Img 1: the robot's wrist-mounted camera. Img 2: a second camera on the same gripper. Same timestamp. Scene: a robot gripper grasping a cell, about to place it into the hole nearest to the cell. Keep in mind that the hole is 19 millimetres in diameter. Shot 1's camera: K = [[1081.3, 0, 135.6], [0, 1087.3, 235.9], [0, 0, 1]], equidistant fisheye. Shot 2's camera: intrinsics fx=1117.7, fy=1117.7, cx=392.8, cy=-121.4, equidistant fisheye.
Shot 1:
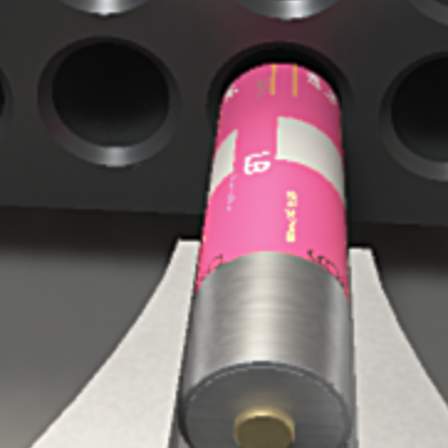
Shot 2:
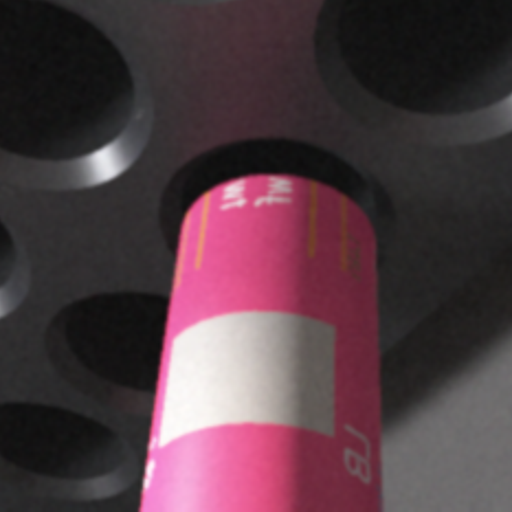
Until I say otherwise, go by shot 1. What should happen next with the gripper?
It's lined up and straight, so guide it straight in.
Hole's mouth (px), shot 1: (280, 109)
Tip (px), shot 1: (280, 117)
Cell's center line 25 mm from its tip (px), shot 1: (276, 209)
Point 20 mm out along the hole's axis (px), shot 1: (277, 179)
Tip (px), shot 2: (278, 242)
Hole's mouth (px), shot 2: (277, 226)
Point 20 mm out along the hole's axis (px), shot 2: (267, 393)
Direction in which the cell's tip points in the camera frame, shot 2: [-0.03, -0.47, 0.88]
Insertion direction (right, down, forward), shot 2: [-0.03, -0.47, 0.88]
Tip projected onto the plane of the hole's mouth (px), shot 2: (279, 226)
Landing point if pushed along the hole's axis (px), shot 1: (280, 110)
